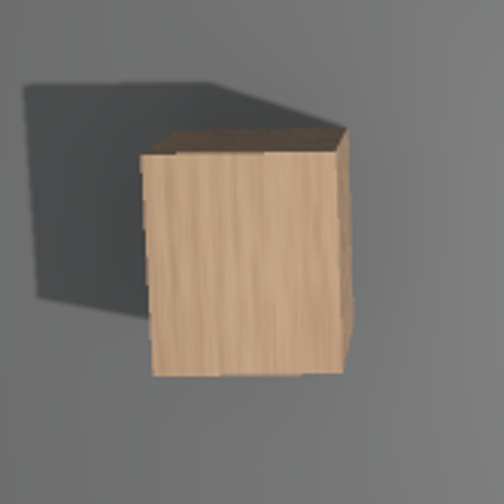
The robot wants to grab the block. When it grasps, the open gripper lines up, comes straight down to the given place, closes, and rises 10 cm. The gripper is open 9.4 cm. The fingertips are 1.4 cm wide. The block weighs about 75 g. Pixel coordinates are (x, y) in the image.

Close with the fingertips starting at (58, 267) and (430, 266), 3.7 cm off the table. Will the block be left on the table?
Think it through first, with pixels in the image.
Way in: clear.
The fingers overlap it by 1.1 cm from their tips.
Width at the pads: 4.6 cm
Once gripped, the pads press on it head-on.
Weight: about 75 g
Center of mass: (255, 245), 0.3 cm horizontally from the middle of where it's gripped
The pads can hold that.
Answer: No
